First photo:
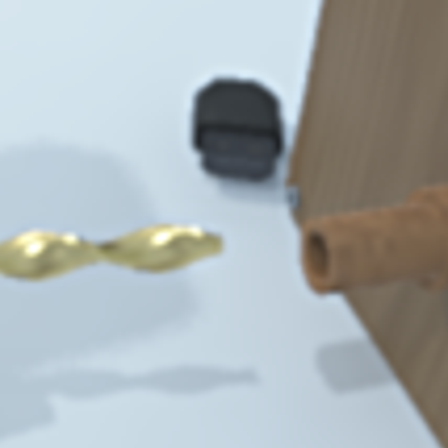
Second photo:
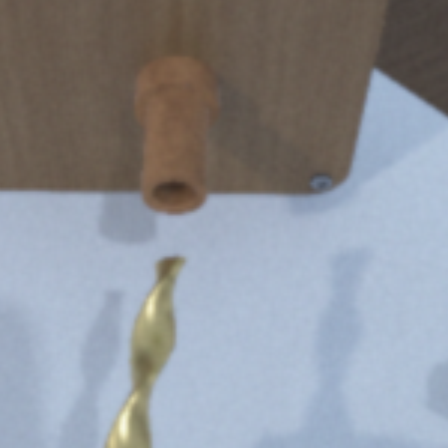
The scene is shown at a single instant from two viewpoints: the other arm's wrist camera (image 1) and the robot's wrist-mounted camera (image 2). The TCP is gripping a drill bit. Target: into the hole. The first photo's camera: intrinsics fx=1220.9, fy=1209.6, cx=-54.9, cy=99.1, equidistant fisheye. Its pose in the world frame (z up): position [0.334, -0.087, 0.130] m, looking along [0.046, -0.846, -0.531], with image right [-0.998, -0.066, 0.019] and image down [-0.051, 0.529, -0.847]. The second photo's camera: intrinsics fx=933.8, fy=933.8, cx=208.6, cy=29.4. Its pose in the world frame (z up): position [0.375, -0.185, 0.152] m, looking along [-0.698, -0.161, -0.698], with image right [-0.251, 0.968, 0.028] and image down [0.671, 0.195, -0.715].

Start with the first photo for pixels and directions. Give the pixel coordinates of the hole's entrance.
(316, 257)
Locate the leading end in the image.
(219, 245)
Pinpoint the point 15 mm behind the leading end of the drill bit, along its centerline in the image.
(99, 253)
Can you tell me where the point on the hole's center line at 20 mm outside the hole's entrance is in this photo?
(173, 277)
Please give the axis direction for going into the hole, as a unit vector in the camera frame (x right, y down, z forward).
[0.98, -0.09, 0.17]
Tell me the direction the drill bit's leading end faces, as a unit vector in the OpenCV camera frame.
[1.00, -0.06, -0.02]
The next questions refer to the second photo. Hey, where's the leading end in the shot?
(170, 262)
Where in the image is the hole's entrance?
(174, 195)
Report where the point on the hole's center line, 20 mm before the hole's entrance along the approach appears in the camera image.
(171, 313)
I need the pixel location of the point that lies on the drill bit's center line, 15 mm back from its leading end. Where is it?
(147, 365)
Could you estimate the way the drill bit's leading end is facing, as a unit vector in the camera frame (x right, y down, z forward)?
[0.18, -0.74, 0.65]
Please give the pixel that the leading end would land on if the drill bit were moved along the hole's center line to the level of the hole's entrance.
(173, 179)
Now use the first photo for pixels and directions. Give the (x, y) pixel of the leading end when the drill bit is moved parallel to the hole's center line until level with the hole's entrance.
(321, 230)
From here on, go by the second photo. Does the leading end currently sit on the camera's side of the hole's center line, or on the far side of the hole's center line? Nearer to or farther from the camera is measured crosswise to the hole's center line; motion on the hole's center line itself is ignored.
camera's side
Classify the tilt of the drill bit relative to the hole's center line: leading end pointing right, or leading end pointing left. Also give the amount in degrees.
right, 10°
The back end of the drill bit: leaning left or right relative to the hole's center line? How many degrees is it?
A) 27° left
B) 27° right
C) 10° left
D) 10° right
C
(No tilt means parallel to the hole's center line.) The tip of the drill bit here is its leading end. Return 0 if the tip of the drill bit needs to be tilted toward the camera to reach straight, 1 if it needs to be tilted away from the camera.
1
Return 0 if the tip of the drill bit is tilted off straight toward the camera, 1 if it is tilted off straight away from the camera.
0
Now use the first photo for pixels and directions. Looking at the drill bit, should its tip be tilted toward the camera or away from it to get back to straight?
away
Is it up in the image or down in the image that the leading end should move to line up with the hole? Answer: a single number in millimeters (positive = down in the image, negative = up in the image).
3
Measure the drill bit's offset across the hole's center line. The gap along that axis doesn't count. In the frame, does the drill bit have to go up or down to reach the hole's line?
It has to go down in the frame.
